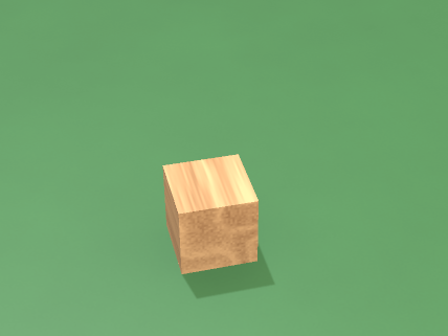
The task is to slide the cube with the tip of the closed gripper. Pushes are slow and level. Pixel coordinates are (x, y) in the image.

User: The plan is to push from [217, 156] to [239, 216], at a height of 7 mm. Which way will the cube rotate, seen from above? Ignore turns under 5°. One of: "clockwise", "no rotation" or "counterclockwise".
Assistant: clockwise
